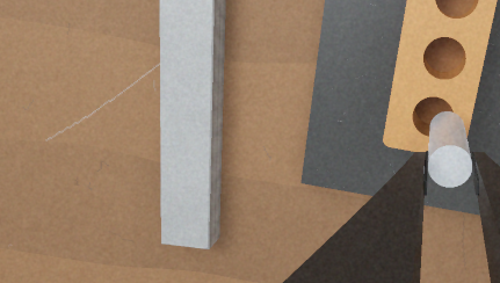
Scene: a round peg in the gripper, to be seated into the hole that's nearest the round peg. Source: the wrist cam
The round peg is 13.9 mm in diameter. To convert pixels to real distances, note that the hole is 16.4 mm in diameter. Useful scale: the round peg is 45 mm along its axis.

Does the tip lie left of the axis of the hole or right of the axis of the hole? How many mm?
Right, 5.5 mm
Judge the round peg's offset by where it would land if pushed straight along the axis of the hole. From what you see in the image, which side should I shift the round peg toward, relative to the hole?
The left
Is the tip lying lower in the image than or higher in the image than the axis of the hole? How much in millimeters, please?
Lower, 4.5 mm
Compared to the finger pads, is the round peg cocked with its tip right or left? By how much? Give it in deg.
0°
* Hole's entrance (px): (433,117)
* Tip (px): (447,128)
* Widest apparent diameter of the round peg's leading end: 35 px
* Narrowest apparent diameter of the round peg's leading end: 33 px
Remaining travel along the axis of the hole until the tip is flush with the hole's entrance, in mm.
Unclear when looking along the axis: about 0 to 17 mm. A side view would help.
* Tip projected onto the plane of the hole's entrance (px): (447,128)
